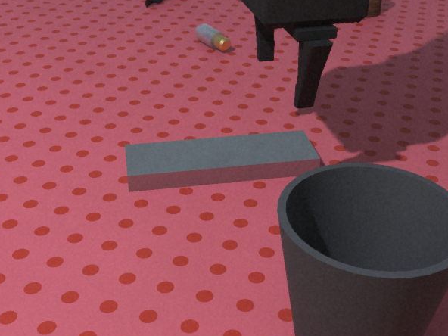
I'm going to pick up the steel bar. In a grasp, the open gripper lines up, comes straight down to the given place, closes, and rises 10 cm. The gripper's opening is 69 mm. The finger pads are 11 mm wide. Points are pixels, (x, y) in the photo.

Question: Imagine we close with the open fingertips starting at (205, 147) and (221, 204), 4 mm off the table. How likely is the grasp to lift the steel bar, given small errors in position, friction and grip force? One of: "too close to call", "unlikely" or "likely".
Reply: too close to call
